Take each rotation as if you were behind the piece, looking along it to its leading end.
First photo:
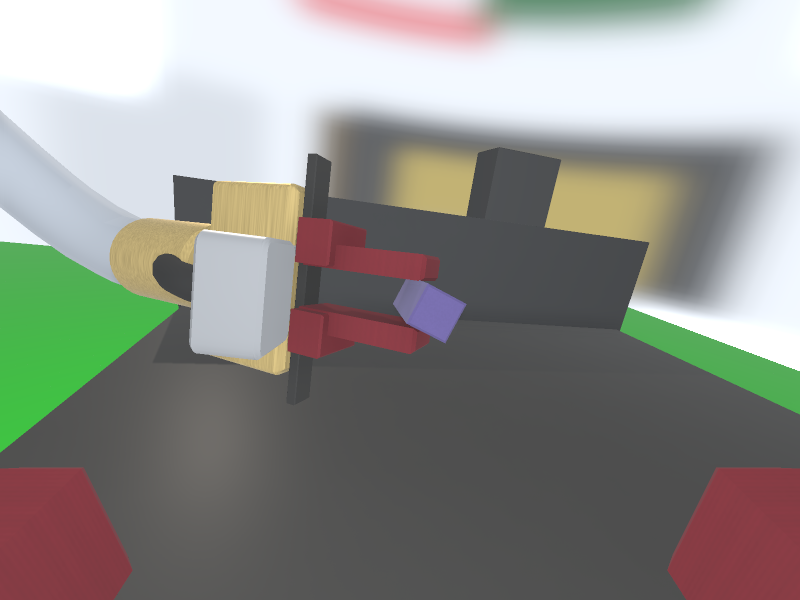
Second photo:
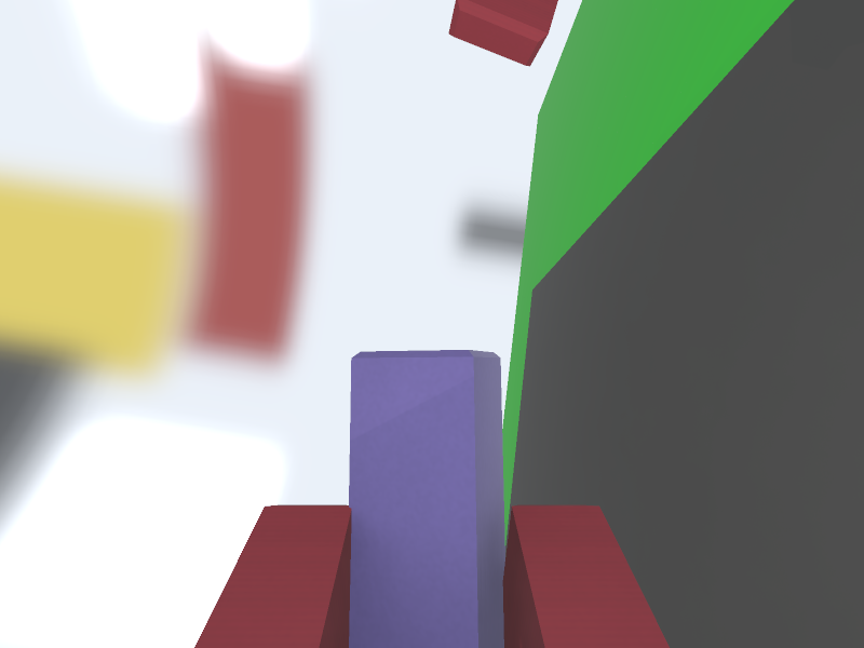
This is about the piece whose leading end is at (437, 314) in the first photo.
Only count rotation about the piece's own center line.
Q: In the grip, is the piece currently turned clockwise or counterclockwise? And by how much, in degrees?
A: counterclockwise, 21°
